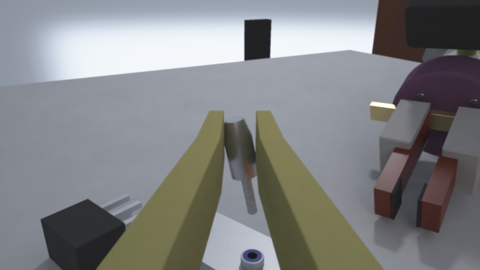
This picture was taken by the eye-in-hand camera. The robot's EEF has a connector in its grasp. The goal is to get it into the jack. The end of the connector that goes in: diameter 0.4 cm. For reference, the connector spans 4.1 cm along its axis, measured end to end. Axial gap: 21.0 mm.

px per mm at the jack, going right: 2.4
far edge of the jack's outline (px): [252, 252]

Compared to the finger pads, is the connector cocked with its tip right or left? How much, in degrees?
right, 10.5°
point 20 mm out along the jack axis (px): [253, 215]
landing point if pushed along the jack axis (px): [252, 254]
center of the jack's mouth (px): [252, 255]
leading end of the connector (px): [252, 212]

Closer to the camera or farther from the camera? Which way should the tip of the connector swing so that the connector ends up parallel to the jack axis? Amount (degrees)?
farther, 0.3°
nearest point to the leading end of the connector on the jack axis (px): [253, 213]
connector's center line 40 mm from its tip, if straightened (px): [254, 119]
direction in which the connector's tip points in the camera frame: [0.18, 0.92, 0.35]

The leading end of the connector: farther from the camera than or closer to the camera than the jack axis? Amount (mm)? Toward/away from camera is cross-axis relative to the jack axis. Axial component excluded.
farther, 1 mm
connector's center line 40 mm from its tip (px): [234, 121]

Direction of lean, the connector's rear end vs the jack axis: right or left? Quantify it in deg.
left, 10.5°

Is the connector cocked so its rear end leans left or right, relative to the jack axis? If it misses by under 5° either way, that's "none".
left
